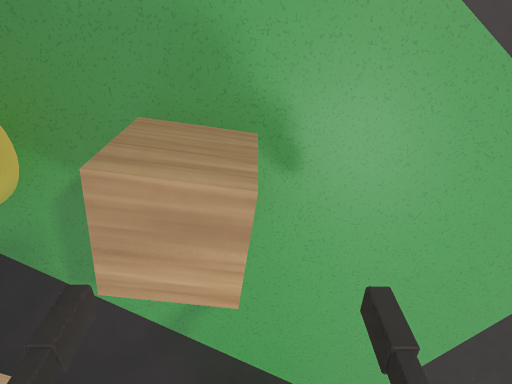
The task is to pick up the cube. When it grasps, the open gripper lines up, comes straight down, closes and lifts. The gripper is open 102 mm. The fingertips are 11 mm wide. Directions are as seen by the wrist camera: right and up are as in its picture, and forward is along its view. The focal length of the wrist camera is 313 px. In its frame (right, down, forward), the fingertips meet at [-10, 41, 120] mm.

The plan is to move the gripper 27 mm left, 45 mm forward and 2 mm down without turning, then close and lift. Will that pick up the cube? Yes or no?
No
